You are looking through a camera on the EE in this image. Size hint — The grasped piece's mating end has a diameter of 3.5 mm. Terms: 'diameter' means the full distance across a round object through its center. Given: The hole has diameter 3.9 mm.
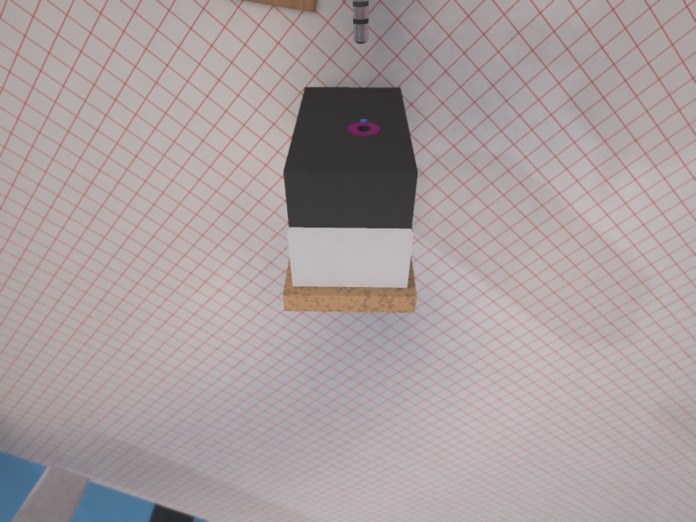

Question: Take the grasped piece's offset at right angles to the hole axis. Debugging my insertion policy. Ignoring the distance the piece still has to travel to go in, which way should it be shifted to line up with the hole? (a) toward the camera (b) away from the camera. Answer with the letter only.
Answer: b

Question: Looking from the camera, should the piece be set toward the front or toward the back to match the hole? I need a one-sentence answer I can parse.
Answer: It should be set toward the back.

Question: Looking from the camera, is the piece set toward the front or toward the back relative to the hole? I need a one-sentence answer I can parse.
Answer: It is set toward the front.

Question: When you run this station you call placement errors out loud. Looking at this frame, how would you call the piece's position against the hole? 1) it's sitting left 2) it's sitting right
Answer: 1

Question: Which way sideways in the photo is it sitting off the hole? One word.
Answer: left
